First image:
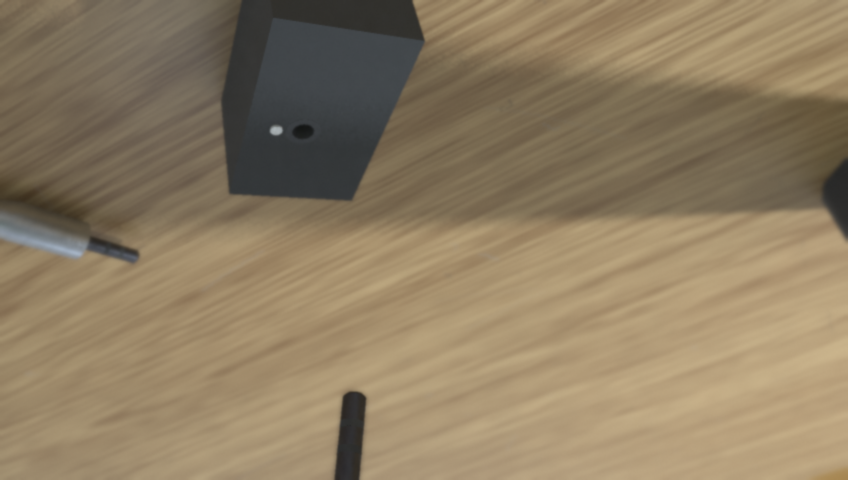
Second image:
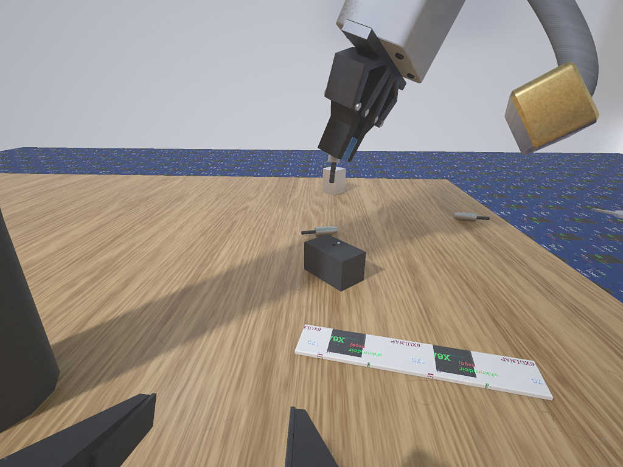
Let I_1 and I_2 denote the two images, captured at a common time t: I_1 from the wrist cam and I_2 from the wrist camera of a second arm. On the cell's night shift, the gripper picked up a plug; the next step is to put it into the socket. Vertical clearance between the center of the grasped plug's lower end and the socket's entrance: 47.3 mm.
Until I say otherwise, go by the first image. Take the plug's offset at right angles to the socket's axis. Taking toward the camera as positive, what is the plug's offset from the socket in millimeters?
-3.3 mm
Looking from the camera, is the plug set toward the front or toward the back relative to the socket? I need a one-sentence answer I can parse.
It is set toward the back.
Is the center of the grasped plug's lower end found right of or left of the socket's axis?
Right
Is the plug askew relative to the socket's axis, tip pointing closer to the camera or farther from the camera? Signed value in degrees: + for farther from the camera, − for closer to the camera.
-1
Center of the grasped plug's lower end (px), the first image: (354, 393)
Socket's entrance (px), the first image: (303, 131)
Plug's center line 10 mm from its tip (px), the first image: (348, 464)
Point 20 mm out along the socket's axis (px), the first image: (318, 225)
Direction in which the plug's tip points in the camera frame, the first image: [0.04, -0.84, 0.54]
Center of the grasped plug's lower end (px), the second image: (331, 183)
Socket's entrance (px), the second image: (334, 244)
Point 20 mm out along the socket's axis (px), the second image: (335, 220)
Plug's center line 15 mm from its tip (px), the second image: (334, 161)
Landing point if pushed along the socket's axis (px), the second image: (329, 244)
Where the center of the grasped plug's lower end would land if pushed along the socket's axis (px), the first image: (312, 143)
